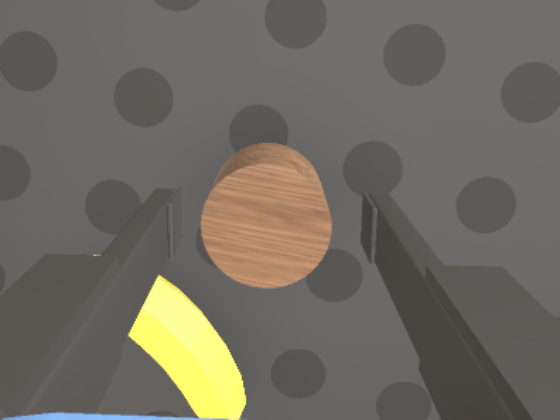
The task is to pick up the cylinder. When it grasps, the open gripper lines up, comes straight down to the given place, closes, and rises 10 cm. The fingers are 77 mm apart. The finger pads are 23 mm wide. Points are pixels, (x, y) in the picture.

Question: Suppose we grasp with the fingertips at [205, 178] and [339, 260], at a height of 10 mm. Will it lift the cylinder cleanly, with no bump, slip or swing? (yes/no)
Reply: yes
